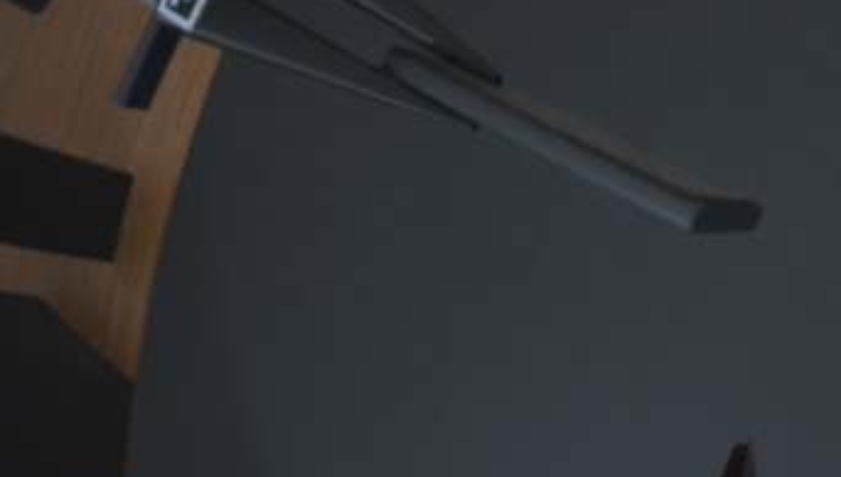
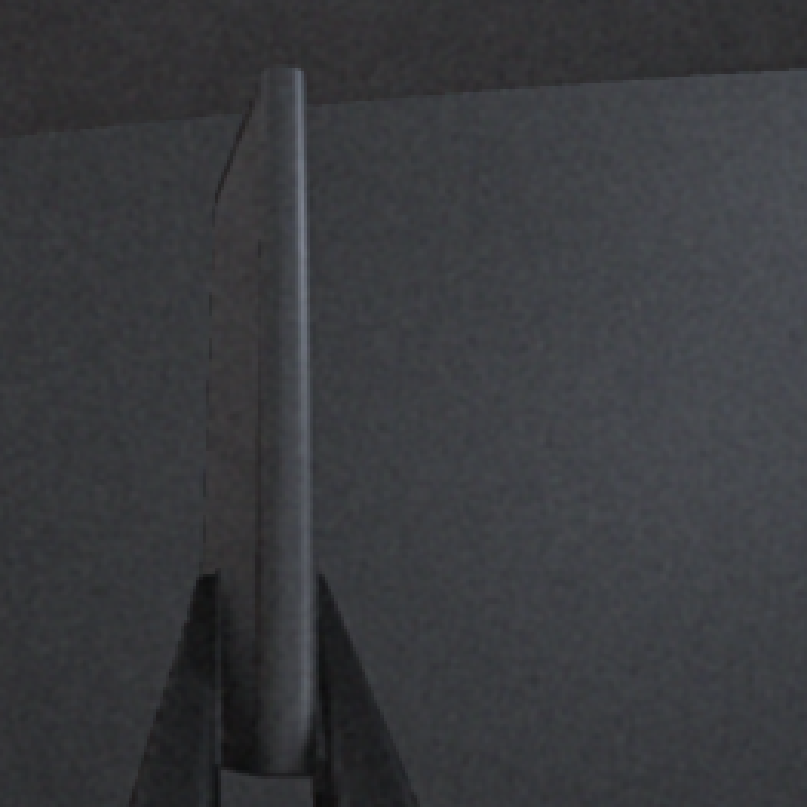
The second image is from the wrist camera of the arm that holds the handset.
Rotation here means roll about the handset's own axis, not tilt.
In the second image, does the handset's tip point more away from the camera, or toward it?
away

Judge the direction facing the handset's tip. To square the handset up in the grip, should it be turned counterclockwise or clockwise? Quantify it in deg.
clockwise, 11.9 deg
